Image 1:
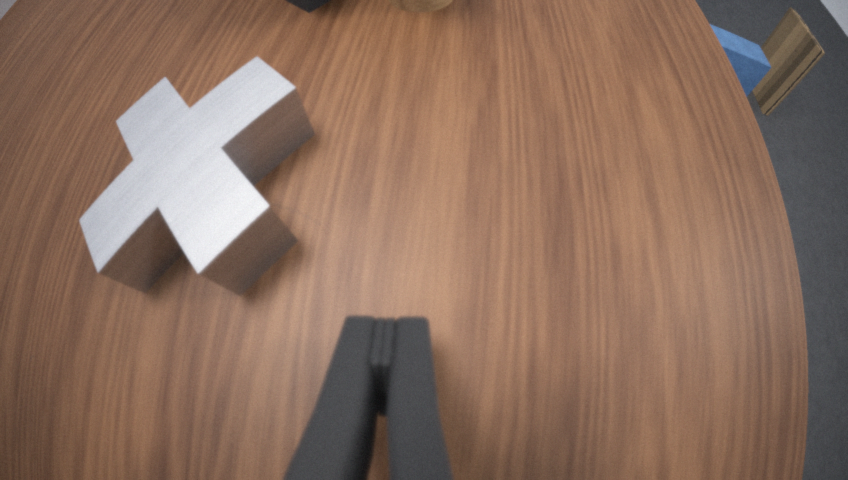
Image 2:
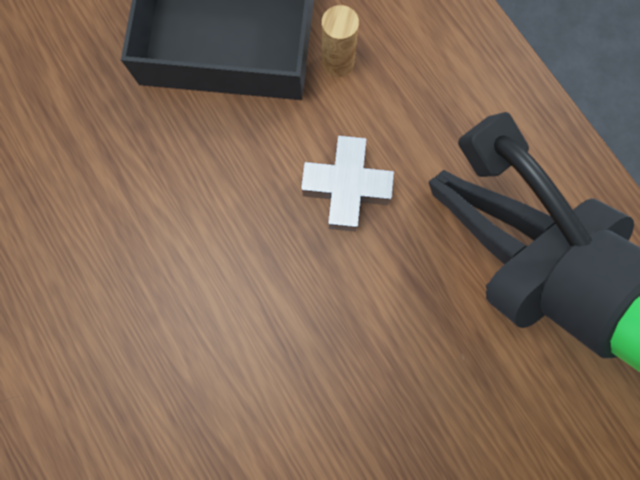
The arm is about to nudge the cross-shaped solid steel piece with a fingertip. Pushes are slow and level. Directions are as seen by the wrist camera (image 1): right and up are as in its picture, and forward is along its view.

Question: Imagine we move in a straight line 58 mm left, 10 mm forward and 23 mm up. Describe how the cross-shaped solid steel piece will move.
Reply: It slides, and turns clockwise by about 20° (seen from above).
